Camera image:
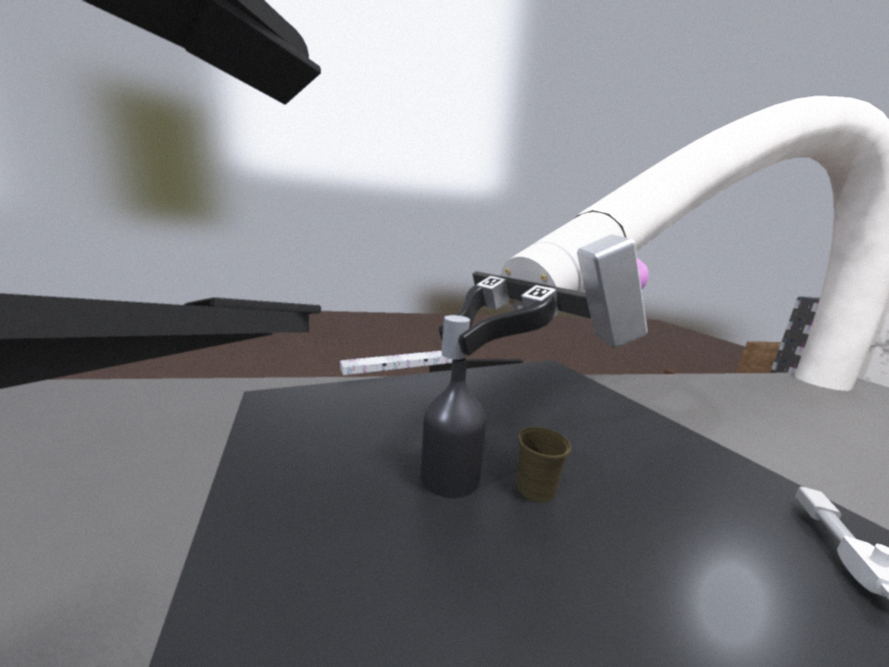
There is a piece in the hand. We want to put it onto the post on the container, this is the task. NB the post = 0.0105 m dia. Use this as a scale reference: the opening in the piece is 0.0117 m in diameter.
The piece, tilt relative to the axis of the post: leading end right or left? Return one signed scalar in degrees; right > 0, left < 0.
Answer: -1
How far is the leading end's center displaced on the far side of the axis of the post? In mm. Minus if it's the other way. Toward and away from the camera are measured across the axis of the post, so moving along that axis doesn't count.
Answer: 1
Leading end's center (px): x=453, y=354
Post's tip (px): x=459, y=359
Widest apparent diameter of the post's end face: 15 px
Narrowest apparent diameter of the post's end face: 5 px
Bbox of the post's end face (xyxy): [452, 356, 467, 361]
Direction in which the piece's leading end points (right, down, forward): [-0.08, 0.95, 0.29]
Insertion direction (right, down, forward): [-0.06, 0.96, 0.27]
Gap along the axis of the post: 3 mm
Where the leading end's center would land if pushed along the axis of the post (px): x=453, y=358
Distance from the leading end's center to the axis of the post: 5 mm
